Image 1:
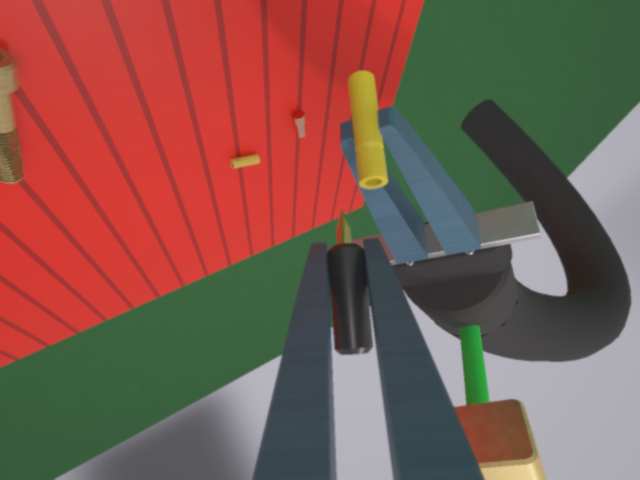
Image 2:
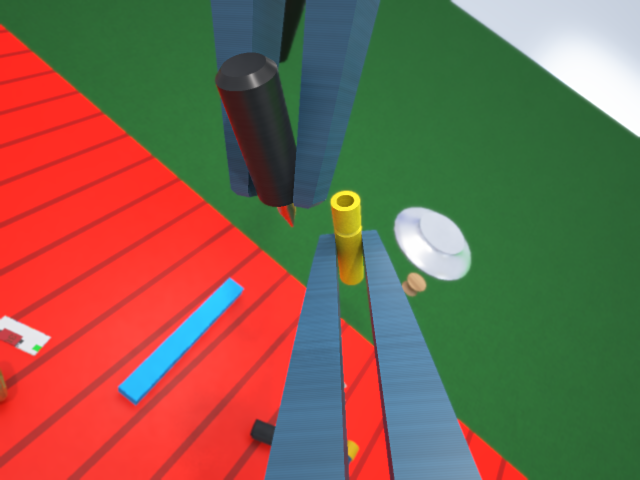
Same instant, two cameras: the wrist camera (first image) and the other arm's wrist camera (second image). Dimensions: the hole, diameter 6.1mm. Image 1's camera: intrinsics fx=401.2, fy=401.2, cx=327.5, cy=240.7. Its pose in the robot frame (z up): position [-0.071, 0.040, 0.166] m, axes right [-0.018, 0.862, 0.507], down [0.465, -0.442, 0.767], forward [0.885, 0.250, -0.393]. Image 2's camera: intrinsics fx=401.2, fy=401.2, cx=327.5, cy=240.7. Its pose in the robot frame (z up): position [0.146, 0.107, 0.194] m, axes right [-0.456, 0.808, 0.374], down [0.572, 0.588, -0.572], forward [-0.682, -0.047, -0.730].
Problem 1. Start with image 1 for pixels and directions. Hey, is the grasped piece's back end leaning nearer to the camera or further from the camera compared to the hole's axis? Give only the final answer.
Further
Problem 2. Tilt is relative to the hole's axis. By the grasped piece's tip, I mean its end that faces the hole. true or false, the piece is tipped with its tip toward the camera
true
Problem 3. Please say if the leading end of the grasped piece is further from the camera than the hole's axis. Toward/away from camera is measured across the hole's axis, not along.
Yes
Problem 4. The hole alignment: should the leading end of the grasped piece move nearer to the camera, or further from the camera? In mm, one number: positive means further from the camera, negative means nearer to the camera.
-16.8
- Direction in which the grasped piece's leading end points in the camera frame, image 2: [0.13, 0.61, 0.78]
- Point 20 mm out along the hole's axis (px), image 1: (380, 237)
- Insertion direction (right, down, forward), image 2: [0.10, 0.66, 0.75]
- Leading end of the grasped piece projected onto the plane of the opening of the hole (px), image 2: (293, 230)
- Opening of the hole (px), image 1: (373, 182)
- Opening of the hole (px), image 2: (345, 200)
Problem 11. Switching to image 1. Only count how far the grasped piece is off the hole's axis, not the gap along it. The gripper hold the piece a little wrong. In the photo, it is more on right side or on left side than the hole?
Left side
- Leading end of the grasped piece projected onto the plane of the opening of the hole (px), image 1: (341, 204)
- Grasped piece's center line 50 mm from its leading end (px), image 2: (248, 81)
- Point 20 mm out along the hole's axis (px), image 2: (341, 152)
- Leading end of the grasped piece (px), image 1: (342, 209)
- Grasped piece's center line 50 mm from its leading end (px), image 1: (353, 342)
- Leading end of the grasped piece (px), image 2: (292, 225)
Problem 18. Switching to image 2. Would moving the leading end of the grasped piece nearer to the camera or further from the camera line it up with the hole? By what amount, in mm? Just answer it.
Further, 9.8 mm
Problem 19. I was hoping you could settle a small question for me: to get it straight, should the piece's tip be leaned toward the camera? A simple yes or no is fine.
Yes
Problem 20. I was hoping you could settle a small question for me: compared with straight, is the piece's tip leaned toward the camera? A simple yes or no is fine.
No
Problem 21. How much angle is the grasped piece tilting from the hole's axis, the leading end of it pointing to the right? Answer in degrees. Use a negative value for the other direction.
2
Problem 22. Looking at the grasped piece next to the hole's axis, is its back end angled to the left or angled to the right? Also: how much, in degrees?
Left, 2°
